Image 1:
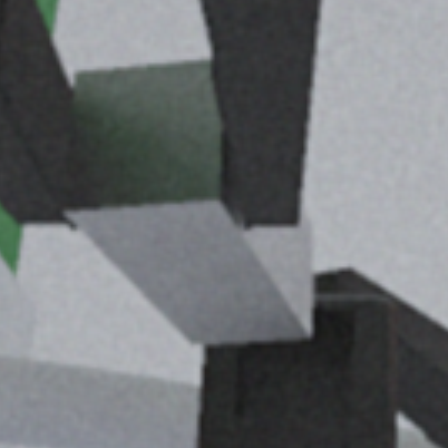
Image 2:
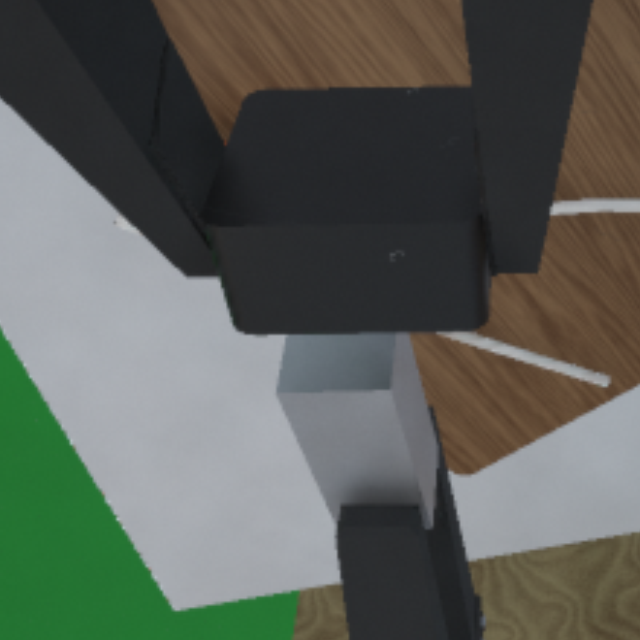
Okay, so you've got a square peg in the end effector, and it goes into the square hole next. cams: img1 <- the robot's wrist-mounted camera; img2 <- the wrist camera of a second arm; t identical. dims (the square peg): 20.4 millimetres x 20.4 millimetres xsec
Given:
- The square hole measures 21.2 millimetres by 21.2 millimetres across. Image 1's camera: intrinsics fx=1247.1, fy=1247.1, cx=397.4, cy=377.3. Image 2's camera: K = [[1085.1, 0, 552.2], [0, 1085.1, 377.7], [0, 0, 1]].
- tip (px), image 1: [252, 284]
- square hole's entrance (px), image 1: [295, 361]
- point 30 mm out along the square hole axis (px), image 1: [283, 295]
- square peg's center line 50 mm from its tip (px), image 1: [150, 141]
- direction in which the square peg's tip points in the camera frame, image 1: [0.16, 0.30, 0.94]
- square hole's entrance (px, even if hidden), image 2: [342, 263]
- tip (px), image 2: [339, 345]
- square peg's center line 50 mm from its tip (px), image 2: [387, 484]
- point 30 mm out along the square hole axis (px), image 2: [367, 393]
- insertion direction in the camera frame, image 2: [-0.01, -0.71, -0.70]
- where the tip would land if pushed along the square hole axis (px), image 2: [318, 241]
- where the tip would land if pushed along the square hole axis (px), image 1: [264, 336]

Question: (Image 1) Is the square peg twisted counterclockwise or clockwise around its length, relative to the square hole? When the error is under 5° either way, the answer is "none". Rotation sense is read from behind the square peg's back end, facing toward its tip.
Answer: none

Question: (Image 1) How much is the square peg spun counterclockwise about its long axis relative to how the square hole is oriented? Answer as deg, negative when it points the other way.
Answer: +1

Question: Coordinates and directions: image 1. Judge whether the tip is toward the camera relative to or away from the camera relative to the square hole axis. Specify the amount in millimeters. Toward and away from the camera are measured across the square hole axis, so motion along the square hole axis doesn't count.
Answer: away, 6.0 mm

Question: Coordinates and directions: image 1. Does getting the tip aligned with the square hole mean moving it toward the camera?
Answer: yes
